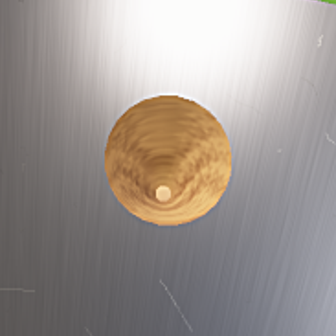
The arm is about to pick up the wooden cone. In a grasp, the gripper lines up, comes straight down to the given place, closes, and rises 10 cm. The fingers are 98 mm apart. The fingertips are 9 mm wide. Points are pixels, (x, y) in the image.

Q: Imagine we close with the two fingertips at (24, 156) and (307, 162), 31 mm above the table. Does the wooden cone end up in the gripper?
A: No
